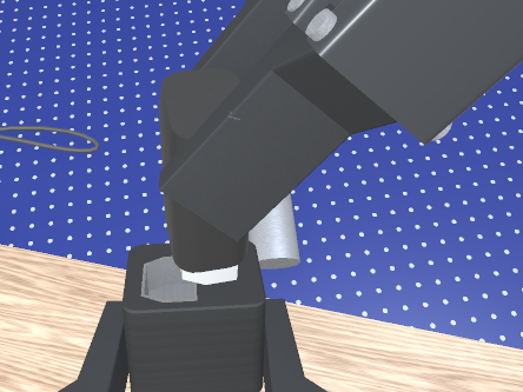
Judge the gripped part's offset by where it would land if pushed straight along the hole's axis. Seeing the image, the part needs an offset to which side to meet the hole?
The left
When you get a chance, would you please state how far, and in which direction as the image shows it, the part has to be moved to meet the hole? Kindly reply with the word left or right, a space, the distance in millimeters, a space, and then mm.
left 10 mm
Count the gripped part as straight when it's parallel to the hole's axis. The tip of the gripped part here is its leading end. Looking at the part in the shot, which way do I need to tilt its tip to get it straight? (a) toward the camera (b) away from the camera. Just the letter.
a
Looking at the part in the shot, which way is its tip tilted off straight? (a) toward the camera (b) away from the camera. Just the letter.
b
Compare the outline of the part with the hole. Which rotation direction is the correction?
Clockwise
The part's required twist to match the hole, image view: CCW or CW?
CW
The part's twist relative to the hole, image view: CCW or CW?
CCW
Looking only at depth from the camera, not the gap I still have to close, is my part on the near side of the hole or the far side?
It's on the near side.
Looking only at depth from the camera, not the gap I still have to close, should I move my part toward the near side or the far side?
Toward the far side.
